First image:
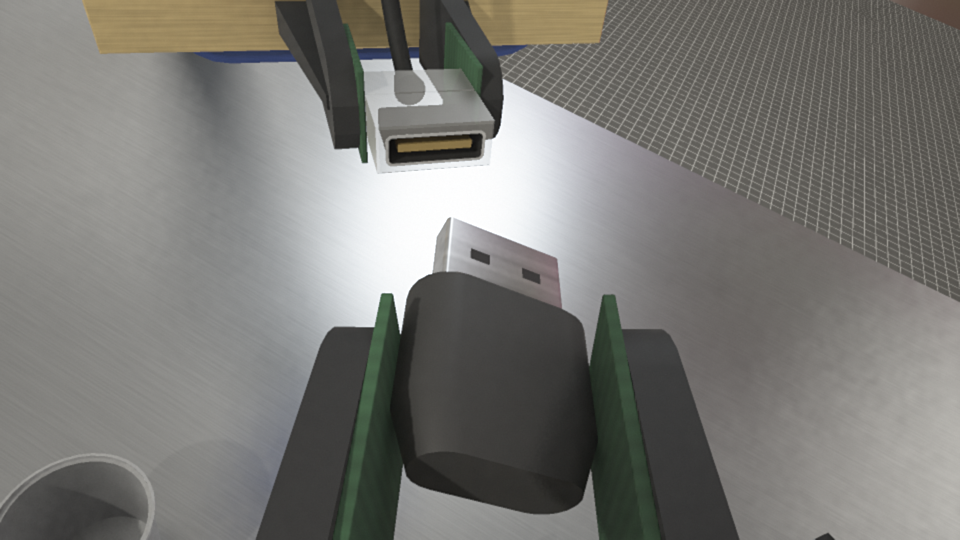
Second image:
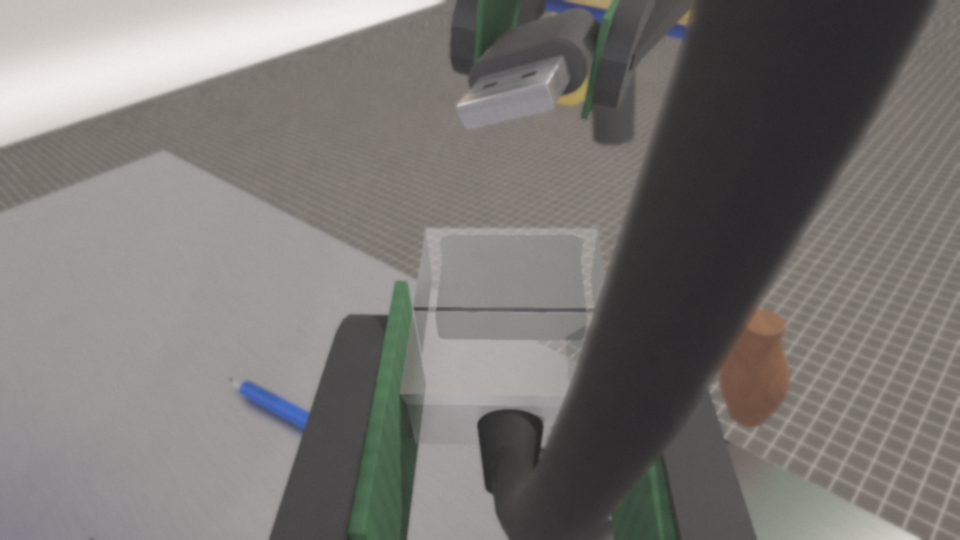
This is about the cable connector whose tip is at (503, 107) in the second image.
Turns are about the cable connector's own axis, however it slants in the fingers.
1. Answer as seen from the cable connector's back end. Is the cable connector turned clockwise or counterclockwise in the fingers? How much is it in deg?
Clockwise, 28°
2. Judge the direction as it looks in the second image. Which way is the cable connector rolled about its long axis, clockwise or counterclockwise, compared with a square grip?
Counterclockwise
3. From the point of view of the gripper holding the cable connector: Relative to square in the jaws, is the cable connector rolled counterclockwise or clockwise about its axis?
Clockwise
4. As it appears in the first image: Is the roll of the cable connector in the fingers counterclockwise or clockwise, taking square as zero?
Clockwise
